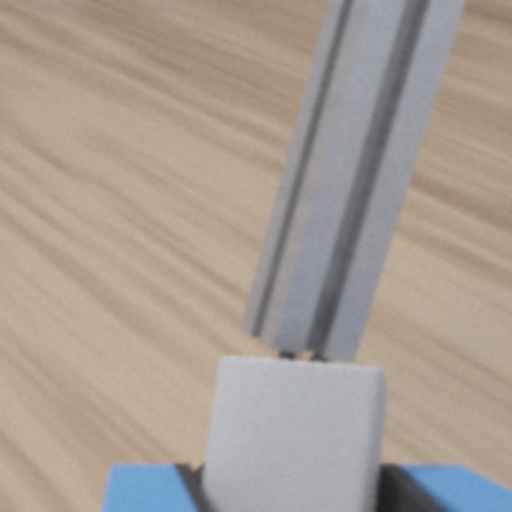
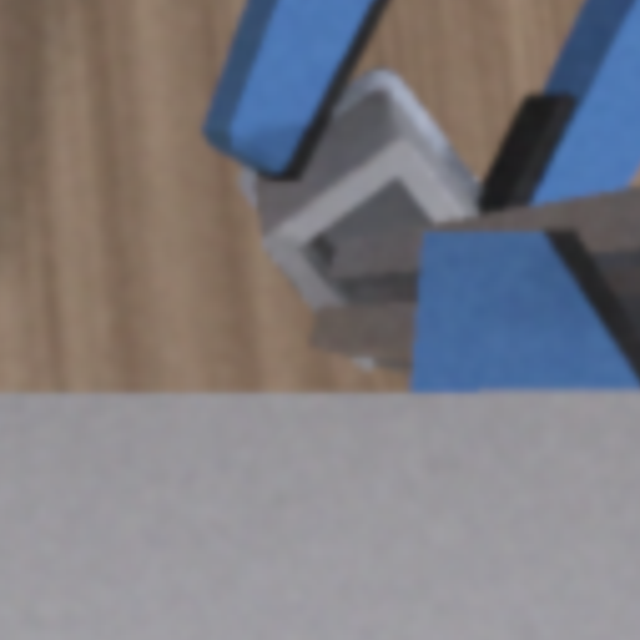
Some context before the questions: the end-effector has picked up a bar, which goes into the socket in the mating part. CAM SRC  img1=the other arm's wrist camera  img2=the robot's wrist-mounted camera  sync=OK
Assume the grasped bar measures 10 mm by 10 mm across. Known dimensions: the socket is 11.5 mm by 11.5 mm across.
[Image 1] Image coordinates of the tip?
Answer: (295, 346)

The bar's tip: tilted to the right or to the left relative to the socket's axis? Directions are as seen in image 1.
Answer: Left

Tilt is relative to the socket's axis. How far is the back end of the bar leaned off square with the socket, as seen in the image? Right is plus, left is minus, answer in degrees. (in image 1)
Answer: 8°

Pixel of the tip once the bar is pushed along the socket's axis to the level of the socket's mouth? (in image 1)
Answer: (290, 380)

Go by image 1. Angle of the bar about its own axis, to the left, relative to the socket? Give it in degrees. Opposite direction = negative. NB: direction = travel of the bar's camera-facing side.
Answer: -33

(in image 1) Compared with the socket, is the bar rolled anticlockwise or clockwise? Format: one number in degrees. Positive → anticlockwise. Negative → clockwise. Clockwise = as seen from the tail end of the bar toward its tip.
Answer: 33

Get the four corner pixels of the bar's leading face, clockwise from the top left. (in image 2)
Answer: (339, 240), (440, 273), (409, 377), (307, 344)

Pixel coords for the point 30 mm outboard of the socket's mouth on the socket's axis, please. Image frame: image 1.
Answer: (343, 110)

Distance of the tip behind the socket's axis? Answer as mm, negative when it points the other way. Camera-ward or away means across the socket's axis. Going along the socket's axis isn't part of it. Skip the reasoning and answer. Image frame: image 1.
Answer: 3.4

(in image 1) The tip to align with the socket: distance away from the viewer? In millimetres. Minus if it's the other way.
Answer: -3.4

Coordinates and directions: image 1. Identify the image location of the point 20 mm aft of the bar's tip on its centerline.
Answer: (347, 166)

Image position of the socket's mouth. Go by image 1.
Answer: (307, 376)

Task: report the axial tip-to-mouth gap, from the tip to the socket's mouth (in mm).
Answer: 3.9

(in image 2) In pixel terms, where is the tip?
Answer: (374, 308)

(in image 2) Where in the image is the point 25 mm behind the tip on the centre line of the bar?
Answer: (442, 307)

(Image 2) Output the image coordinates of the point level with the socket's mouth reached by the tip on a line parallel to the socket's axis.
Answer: (370, 295)

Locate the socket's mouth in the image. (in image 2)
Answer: (384, 258)

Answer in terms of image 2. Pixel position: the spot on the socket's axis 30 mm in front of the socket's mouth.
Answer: (418, 373)

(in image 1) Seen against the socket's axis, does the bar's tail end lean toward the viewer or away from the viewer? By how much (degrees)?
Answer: 19° toward

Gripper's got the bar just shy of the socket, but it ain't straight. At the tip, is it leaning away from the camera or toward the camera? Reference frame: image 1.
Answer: Away
